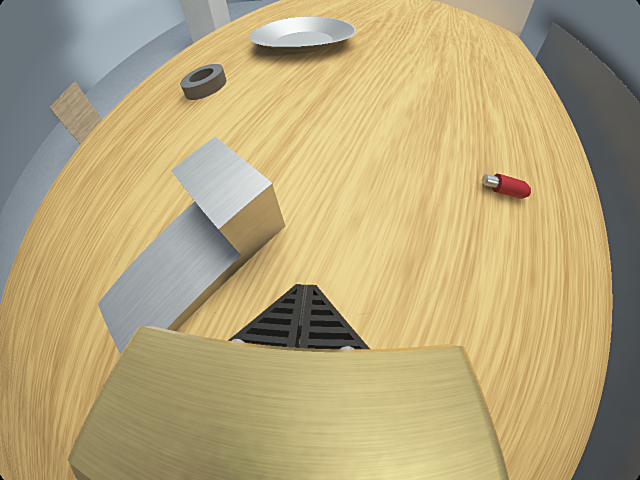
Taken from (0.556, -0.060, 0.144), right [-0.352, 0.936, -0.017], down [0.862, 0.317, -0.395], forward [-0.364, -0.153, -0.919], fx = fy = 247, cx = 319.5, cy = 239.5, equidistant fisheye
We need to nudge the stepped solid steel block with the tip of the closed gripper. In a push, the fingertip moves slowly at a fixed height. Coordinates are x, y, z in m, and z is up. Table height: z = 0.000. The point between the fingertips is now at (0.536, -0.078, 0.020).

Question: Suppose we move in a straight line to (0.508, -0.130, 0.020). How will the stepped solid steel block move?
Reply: It slides, and turns counterclockwise by about 10° (seen from above).
